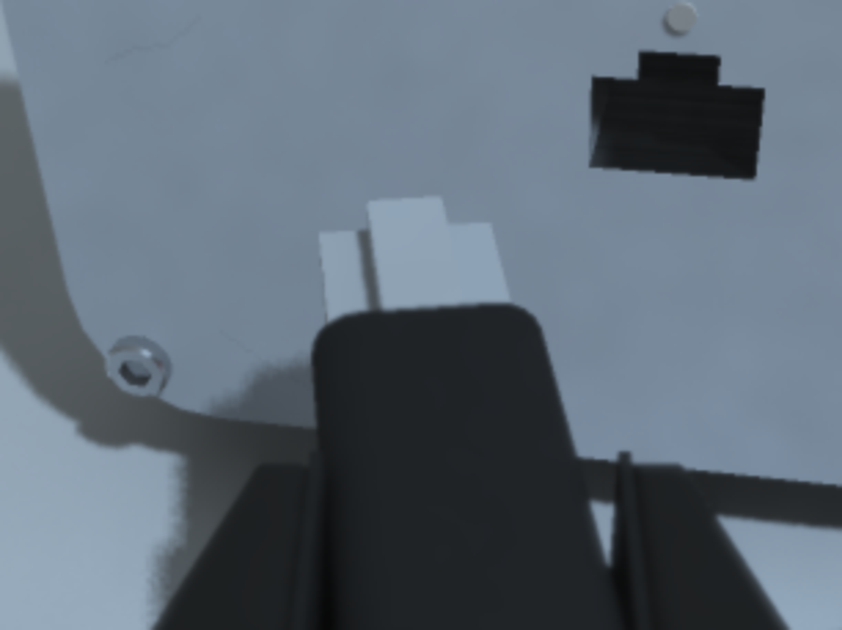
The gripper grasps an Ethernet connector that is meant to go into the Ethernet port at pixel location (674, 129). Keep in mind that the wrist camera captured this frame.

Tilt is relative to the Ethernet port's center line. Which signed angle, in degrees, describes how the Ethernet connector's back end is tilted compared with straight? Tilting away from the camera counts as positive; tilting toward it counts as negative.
-6°
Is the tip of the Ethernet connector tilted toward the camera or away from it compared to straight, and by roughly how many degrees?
Away from the camera, 6°
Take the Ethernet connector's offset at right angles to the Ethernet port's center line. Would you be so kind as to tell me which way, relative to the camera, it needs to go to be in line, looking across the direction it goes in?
Toward the camera
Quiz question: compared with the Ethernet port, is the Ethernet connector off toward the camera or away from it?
Away from it
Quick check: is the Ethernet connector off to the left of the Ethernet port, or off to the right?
It's off to the left.
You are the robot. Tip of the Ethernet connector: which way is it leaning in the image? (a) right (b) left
b
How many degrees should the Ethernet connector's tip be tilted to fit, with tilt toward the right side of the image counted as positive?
17°
